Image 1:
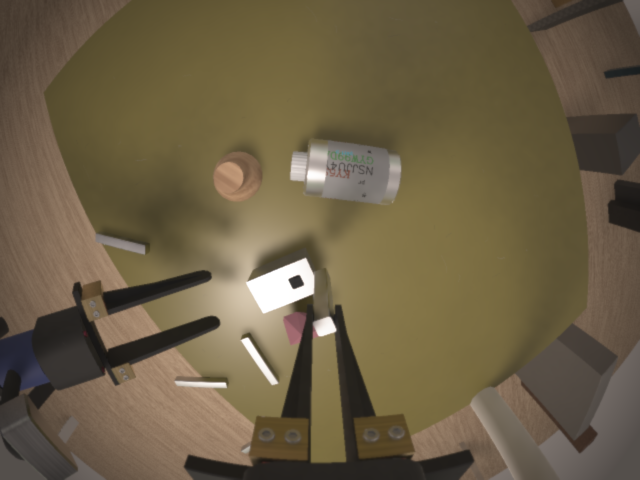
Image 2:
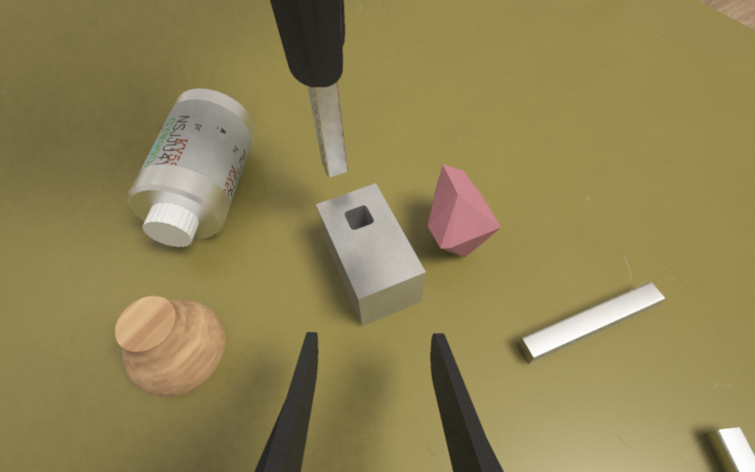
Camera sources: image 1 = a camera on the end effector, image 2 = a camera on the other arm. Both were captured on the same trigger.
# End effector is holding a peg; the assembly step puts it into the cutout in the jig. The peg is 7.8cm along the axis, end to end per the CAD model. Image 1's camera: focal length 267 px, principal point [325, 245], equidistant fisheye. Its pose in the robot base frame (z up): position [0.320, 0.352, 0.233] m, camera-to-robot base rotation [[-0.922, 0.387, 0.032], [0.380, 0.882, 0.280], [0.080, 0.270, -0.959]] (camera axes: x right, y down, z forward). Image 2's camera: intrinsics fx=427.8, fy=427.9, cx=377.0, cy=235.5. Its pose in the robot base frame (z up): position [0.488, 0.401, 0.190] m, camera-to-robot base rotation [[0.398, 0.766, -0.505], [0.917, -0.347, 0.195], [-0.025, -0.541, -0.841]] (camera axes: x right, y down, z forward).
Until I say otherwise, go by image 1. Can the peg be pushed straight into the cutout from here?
Not yet. Swing the peg's back end 3 degrees right, pivoting on its tip. Shift the peg 23.3 mm left and 11.1 mm away from the camera. Then guide it straight in.
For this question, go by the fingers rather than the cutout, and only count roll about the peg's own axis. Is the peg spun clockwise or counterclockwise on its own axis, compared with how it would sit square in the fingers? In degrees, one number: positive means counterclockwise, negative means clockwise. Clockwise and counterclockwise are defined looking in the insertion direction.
22
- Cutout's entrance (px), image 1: [296, 282]
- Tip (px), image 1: [322, 275]
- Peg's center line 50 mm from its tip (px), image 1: [323, 303]
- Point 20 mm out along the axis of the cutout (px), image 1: [295, 291]
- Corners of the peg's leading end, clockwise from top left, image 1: [313, 271], [326, 267], [330, 278], [318, 283]
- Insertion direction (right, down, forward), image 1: [-0.08, -0.27, 0.96]
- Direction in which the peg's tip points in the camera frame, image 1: [-0.03, -0.28, 0.96]
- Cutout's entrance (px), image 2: [358, 217]
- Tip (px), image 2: [334, 166]
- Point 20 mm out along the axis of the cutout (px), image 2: [356, 193]
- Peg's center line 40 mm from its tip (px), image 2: [326, 108]
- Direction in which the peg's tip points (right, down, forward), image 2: [0.01, 0.50, 0.87]
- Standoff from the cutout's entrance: 13.9 mm
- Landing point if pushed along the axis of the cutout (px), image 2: [337, 183]
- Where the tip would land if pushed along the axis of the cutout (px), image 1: [321, 269]
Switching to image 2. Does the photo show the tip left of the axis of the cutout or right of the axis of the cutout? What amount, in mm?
Left, 8.8 mm
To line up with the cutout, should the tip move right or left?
Right
